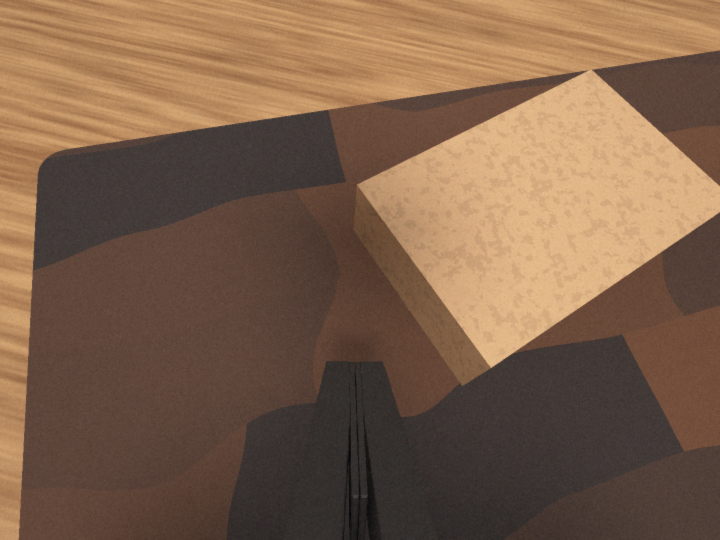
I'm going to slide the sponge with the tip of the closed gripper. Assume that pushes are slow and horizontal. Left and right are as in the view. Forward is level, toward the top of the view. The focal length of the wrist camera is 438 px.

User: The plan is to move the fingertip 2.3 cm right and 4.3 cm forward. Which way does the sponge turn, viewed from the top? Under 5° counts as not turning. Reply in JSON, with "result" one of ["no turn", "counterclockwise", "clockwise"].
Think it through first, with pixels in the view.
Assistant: The push goes from [353, 384] to [434, 231].
In the view, it goes mostly up.
The center of mass is at [531, 216]. Projected to the push's height, it's at [539, 205].
The push's line passes left of the center of mass.
Pushing up, left of the center of mass, turns it clockwise.
Answer: {"result": "clockwise"}
